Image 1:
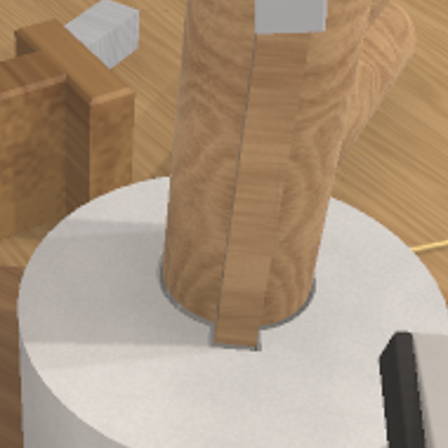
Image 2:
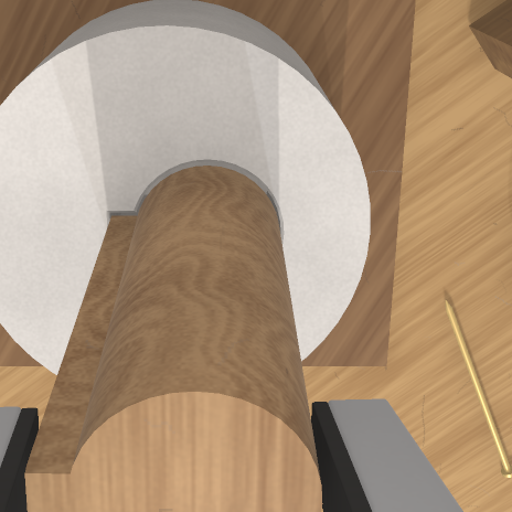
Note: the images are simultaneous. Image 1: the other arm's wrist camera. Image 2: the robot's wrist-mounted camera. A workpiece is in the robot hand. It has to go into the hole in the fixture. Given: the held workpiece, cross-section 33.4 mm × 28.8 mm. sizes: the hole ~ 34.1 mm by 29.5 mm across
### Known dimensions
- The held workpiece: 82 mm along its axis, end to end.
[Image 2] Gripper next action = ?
It's lined up and straight, so slide it straight in.
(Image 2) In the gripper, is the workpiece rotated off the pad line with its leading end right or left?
right
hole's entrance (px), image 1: (236, 275)
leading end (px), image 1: (236, 273)
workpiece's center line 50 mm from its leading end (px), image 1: (269, 51)
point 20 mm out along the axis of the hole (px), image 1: (246, 194)
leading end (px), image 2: (207, 234)
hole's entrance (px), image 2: (207, 233)
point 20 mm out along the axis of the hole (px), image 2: (207, 273)
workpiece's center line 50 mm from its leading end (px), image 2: (201, 361)
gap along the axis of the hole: 0.6 mm
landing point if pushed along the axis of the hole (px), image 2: (207, 233)
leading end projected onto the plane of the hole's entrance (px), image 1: (236, 275)
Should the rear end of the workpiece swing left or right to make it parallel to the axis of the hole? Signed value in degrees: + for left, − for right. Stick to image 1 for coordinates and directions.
+1.0
